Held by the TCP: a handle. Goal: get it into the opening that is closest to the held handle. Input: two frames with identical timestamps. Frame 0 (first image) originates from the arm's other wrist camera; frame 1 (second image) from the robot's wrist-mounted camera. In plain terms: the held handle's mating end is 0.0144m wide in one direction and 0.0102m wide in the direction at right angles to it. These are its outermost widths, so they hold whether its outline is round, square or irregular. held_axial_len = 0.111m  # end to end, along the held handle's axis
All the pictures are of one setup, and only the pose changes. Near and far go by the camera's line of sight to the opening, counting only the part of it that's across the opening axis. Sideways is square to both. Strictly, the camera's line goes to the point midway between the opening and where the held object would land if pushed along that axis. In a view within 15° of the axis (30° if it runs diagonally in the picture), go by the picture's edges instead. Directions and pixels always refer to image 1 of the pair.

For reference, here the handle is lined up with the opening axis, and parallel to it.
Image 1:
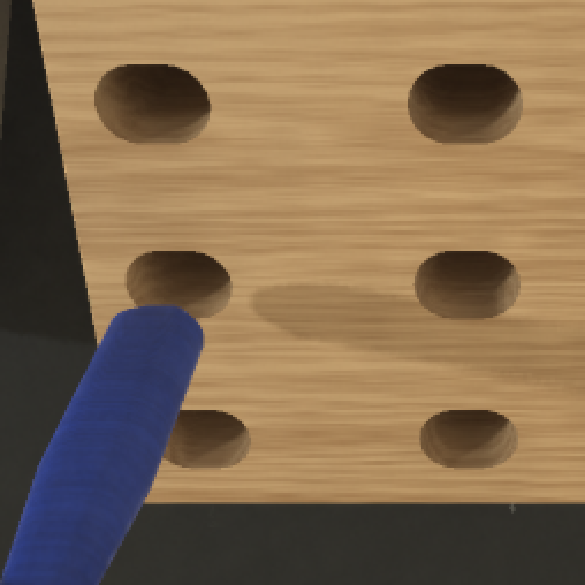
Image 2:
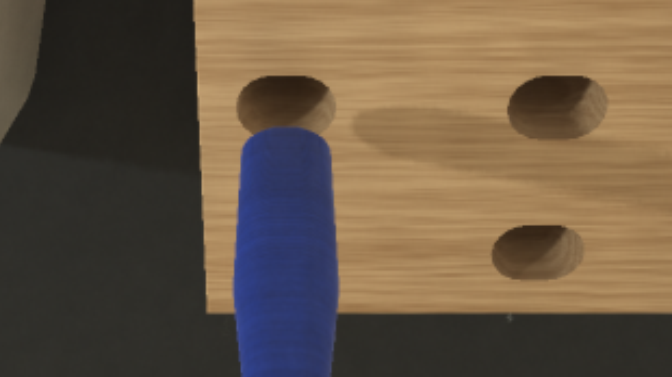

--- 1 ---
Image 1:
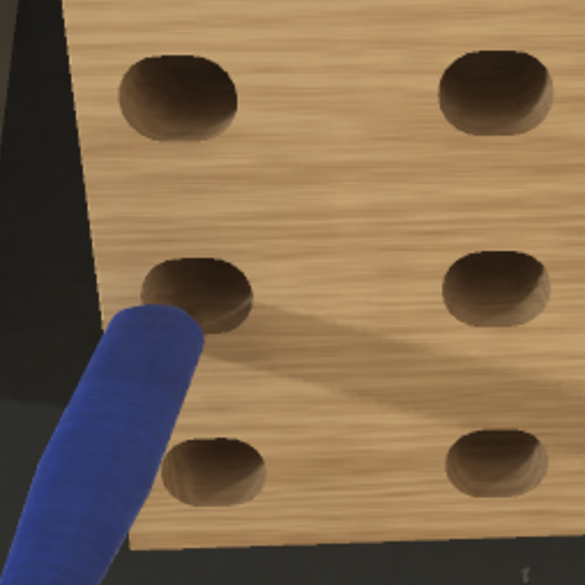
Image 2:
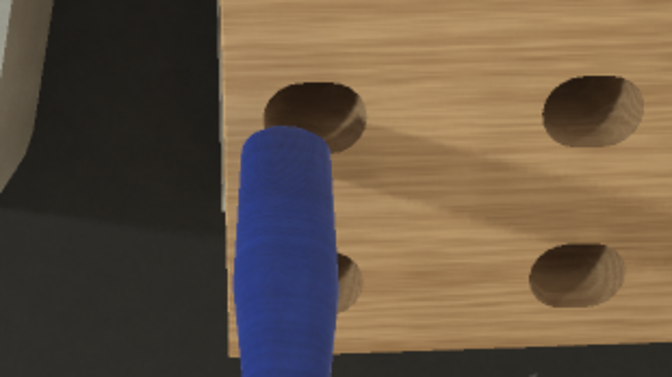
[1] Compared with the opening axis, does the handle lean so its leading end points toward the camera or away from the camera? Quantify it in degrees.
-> 8.6 degrees toward

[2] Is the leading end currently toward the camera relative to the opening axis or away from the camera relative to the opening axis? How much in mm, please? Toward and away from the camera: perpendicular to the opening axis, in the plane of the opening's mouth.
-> 5 mm away

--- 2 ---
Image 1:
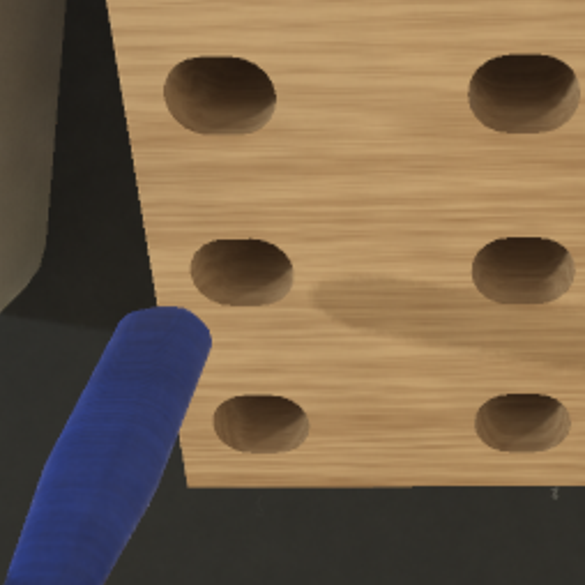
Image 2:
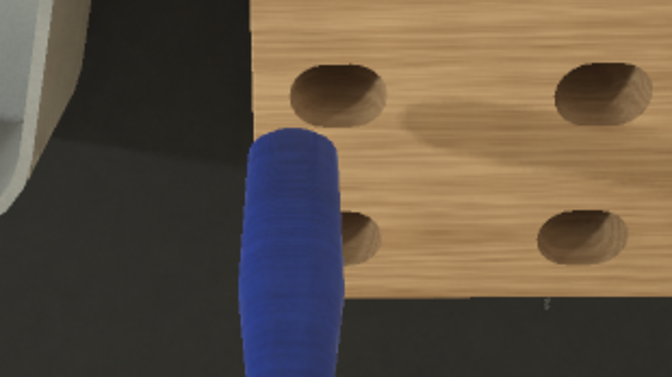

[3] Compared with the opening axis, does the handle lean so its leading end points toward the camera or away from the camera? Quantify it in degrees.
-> 0.0 degrees

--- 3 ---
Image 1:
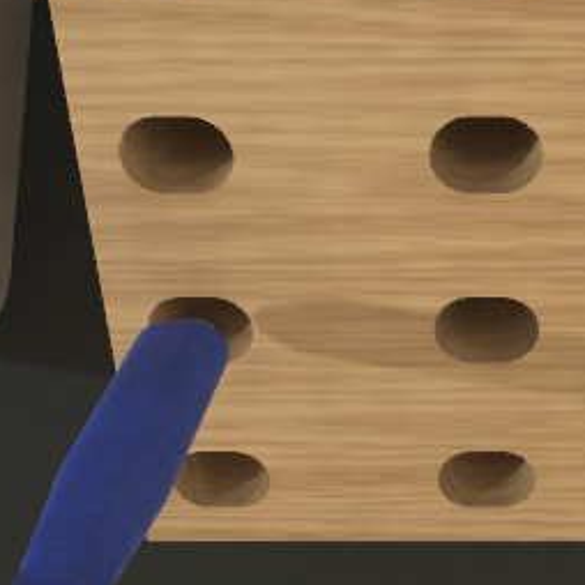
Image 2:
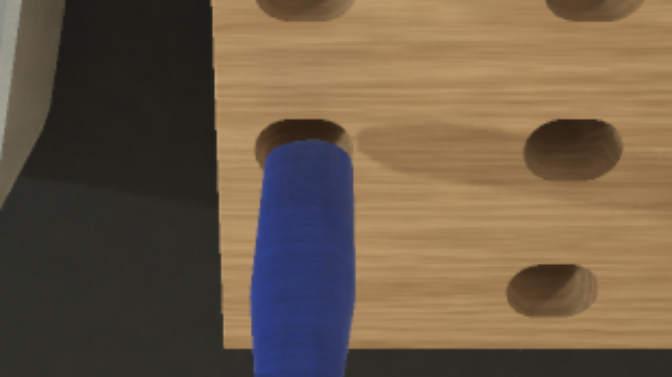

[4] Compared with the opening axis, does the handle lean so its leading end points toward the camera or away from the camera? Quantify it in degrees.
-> 1.4 degrees away

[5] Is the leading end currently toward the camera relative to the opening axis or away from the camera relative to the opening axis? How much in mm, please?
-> 5 mm toward
